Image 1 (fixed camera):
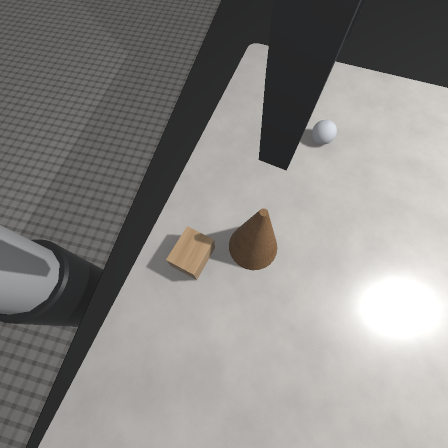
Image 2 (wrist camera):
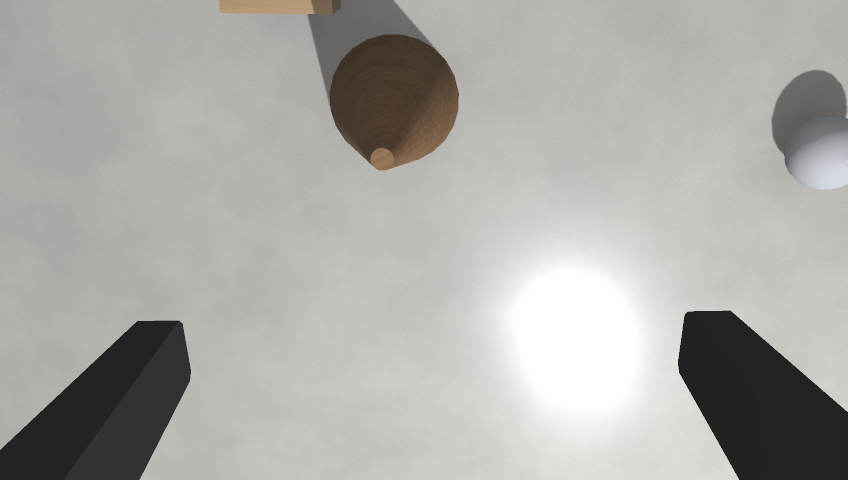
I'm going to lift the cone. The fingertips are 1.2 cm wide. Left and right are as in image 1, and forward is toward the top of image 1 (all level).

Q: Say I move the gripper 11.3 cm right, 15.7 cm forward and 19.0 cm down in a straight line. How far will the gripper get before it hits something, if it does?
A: All the way
